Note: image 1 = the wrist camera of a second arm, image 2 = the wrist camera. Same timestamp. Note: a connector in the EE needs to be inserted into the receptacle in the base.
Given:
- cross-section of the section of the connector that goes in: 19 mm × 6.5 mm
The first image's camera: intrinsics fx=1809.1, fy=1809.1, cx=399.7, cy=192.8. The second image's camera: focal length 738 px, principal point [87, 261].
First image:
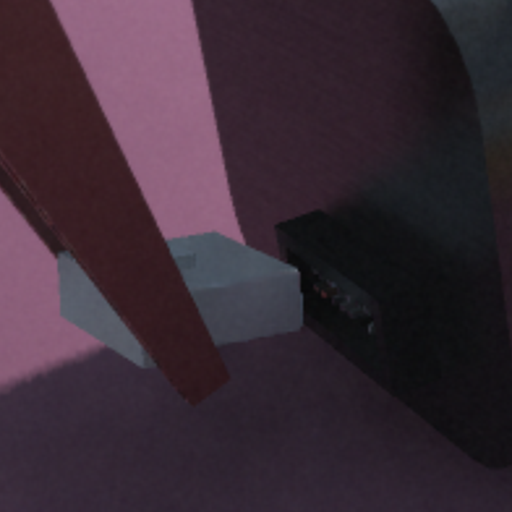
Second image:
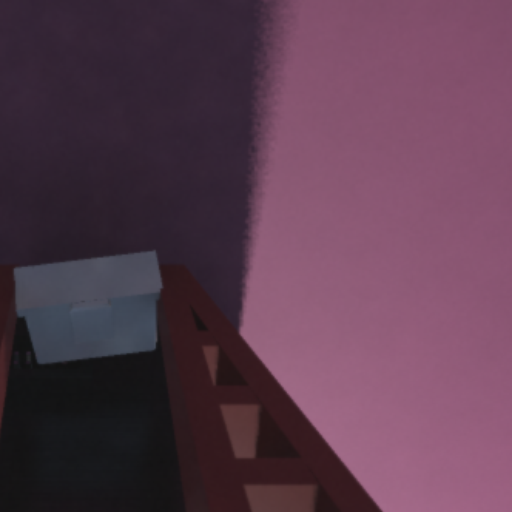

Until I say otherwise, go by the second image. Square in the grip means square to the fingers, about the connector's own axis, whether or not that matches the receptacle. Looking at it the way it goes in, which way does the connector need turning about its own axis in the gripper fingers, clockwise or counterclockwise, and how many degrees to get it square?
6° clockwise
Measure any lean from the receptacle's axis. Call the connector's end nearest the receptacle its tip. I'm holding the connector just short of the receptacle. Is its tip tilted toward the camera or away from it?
Away from the camera.
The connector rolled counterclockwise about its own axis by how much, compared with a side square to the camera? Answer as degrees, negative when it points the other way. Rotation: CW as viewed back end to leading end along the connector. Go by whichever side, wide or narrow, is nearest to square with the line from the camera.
0
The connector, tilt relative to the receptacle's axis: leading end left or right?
Right
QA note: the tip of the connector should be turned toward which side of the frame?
Left
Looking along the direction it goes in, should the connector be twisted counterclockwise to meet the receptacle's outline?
No.
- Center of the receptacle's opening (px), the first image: [331, 307]
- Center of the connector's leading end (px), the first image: [257, 278]
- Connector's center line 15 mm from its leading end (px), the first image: [125, 302]
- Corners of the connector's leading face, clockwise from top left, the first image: [215, 229], [301, 268], [303, 331], [217, 287]
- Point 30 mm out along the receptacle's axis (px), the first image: [48, 415]
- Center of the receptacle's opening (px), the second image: [21, 351]
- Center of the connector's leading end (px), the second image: [94, 340]
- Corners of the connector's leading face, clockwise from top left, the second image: [35, 329], [150, 315], [156, 350], [37, 365]
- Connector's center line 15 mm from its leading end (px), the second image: [88, 290]
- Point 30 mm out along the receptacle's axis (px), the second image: [8, 210]
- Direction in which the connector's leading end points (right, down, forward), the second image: [0.07, 0.56, 0.83]
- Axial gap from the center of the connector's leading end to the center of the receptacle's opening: 2.8 mm
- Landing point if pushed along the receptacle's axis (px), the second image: [94, 350]
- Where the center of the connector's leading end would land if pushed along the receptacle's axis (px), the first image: [281, 269]
